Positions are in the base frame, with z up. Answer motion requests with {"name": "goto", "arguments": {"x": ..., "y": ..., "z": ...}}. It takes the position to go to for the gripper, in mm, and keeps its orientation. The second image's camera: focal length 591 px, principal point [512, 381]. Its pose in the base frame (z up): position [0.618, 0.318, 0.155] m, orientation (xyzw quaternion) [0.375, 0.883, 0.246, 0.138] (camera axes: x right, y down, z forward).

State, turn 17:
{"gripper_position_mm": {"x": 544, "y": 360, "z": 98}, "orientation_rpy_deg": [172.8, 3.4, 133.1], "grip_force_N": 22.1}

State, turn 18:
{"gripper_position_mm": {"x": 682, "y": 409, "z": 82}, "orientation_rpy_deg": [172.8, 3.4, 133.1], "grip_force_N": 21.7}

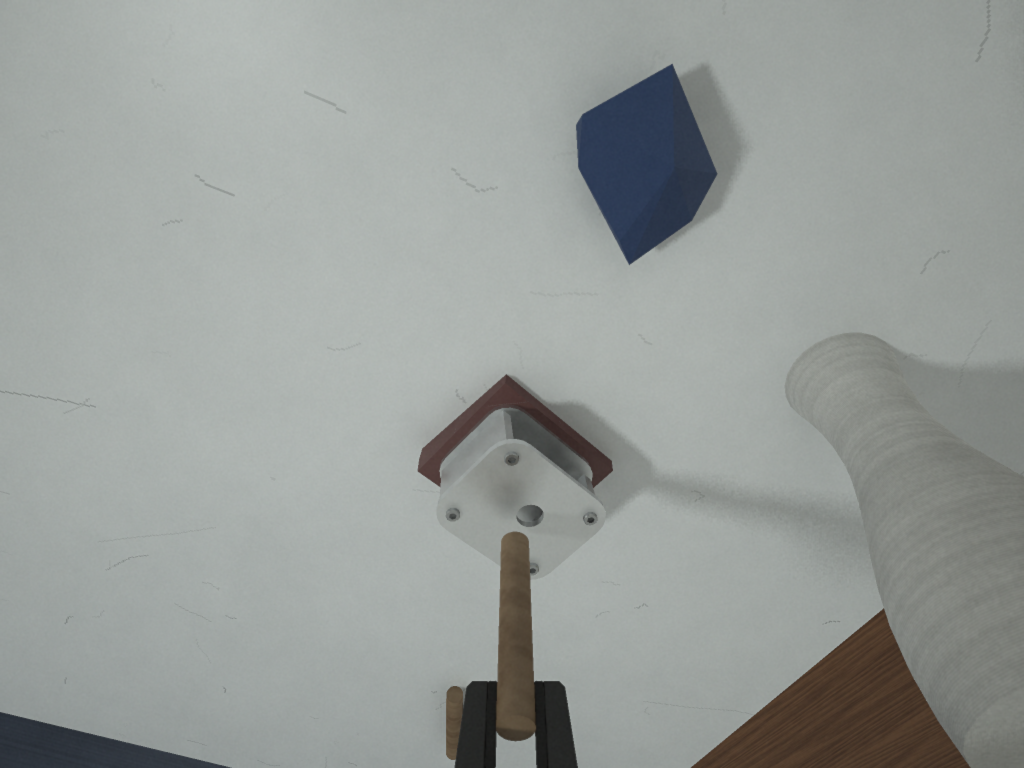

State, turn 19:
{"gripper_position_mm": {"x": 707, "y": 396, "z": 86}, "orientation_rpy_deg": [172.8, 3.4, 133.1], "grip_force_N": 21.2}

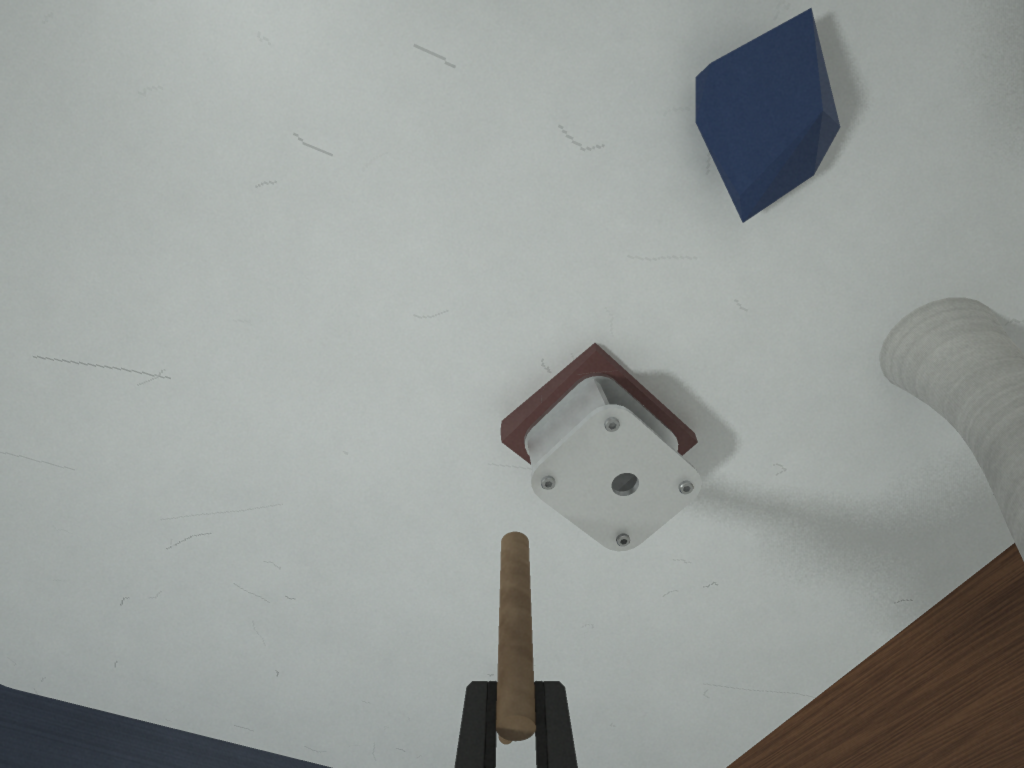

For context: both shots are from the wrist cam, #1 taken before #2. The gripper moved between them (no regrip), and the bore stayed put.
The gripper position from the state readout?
{"x": 707, "y": 396, "z": 86}
